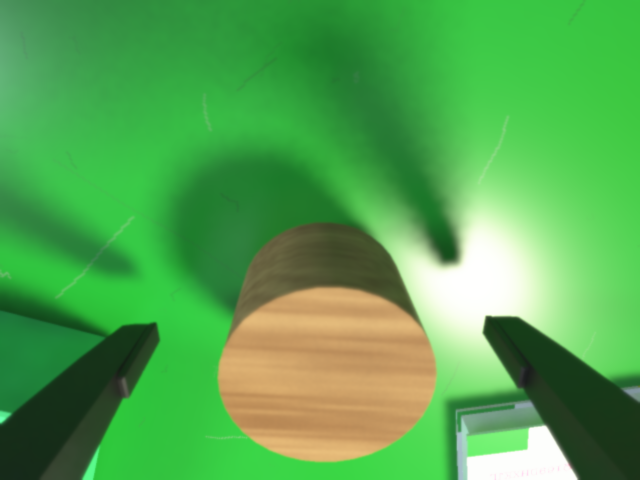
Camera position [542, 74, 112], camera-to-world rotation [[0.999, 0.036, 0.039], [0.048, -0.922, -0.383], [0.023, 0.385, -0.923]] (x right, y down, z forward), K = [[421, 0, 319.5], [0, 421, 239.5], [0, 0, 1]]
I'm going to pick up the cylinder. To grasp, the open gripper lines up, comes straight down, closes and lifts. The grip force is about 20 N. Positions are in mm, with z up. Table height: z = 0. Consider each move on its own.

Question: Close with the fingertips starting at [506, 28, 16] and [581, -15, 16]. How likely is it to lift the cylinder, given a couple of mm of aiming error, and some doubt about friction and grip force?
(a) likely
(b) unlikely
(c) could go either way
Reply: a

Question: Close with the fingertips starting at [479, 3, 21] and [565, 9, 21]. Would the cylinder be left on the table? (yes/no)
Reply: yes

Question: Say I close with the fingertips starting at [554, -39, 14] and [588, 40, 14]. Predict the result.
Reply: It slips out as the fingers close.

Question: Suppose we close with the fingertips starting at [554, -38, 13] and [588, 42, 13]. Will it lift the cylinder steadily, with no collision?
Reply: No

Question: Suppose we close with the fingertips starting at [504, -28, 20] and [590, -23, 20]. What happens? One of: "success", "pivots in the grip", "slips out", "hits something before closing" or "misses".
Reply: misses

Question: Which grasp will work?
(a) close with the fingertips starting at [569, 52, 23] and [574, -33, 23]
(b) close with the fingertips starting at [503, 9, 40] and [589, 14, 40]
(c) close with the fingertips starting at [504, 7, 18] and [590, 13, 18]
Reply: (c)

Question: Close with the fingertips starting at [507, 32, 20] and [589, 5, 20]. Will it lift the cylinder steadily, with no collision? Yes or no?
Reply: Yes

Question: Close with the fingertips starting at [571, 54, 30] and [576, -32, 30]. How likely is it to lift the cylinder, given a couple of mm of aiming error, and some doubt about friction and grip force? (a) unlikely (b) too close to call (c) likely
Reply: a

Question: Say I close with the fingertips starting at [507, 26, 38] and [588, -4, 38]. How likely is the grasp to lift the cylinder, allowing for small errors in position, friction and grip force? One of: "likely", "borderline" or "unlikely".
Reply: borderline
